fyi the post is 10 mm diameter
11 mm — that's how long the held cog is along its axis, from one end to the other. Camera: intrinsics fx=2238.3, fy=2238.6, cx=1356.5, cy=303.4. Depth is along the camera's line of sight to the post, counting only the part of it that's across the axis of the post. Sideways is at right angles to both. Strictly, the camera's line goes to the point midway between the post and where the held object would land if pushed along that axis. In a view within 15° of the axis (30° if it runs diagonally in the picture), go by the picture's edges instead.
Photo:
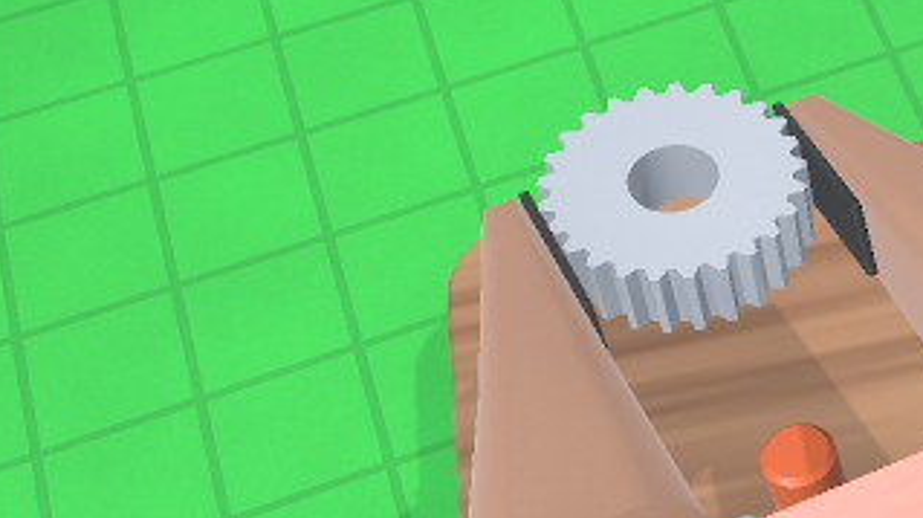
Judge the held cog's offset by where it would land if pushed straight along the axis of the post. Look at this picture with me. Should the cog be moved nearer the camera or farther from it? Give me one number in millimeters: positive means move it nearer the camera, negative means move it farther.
+39 mm

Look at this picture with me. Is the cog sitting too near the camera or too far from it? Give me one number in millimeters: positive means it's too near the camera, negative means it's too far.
-39 mm

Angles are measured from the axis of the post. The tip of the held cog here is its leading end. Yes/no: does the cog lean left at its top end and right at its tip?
no

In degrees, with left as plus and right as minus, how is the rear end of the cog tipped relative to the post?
-4°

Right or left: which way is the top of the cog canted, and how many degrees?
Right, 4 degrees

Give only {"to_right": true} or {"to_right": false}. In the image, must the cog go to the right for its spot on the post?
{"to_right": true}

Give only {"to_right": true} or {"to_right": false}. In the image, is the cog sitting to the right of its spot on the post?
{"to_right": false}
